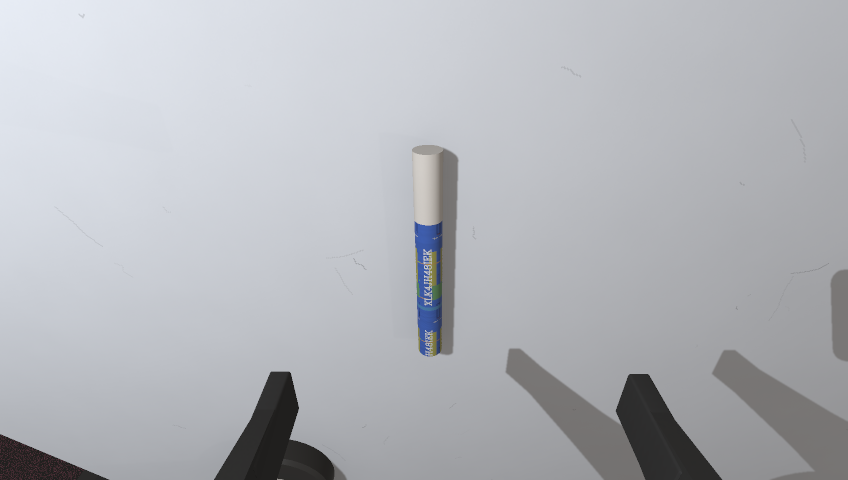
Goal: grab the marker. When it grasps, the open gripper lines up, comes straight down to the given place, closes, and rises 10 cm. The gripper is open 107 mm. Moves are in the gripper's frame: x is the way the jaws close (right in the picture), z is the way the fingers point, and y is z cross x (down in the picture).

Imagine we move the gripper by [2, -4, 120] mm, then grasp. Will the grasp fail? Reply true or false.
false

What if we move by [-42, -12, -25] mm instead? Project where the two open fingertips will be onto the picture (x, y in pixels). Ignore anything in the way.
[106, 435] and [509, 439]

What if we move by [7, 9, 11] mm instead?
[325, 383] and [621, 385]
